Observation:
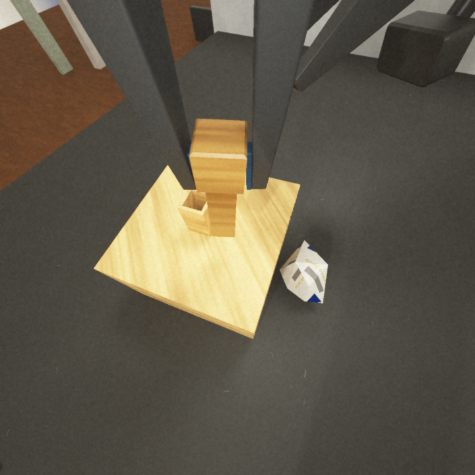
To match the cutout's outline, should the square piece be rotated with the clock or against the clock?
with

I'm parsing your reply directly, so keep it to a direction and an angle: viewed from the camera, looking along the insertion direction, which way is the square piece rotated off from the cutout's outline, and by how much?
counterclockwise 19°

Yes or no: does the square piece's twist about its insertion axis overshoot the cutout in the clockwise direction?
No

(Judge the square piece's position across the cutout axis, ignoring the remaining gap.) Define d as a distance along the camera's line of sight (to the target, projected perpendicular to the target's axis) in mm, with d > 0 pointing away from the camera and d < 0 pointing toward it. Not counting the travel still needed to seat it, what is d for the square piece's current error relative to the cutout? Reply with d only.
-30

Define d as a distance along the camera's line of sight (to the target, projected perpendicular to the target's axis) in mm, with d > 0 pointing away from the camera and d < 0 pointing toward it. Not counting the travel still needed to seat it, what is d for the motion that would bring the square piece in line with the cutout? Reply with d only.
30

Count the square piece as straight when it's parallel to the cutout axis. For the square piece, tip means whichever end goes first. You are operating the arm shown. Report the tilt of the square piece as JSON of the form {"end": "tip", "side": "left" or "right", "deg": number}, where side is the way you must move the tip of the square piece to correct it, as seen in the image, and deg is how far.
{"end": "tip", "side": "right", "deg": 5}

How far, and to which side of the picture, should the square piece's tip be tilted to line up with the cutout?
5° to the right

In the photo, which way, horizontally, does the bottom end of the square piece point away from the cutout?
Left

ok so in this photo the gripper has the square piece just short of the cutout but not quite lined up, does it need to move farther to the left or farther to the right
farther to the left

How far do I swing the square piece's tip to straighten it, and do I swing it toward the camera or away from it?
3°, toward the camera

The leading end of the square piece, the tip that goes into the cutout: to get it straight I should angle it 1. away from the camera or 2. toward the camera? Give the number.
2
